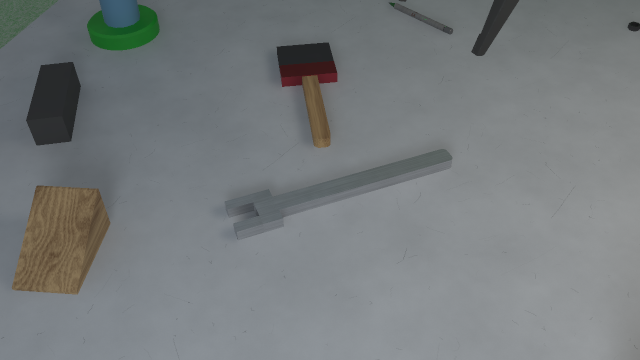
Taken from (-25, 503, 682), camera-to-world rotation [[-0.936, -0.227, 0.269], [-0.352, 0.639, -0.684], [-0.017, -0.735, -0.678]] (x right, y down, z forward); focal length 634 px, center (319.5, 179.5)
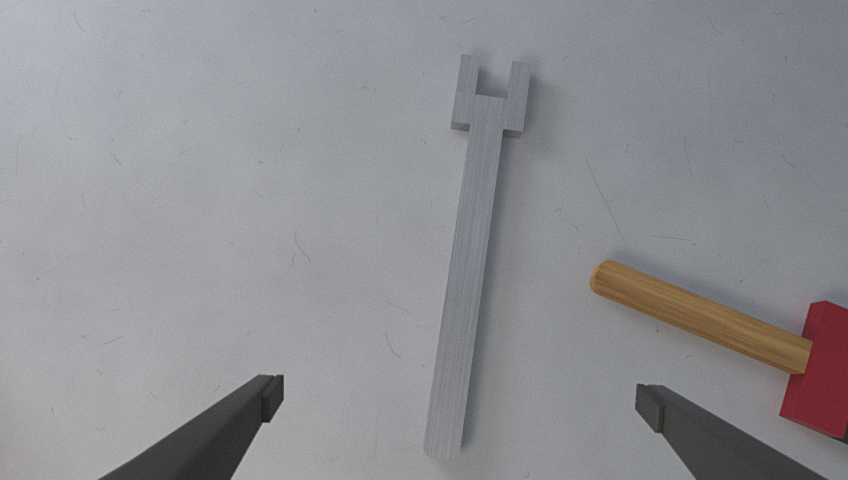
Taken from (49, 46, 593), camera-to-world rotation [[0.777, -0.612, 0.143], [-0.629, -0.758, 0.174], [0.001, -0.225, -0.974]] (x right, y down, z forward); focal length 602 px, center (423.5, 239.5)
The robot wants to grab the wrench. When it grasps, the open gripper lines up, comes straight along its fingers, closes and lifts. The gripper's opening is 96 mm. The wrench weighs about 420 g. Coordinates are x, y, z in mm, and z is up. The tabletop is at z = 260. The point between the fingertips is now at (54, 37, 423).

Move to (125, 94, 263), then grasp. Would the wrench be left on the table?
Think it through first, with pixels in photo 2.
Open fingertips: (388, 221) and (558, 225)
Their height above the table: 3 mm
Way in: clear.
The fingers overlap it by 10 mm from their tips.
Width at the pads: 19 mm
Once gripped, the pads press on it about 5° from head-on.
Weight: about 420 g
Center of mass: (472, 227)
The pads can hold that.
Answer: No.
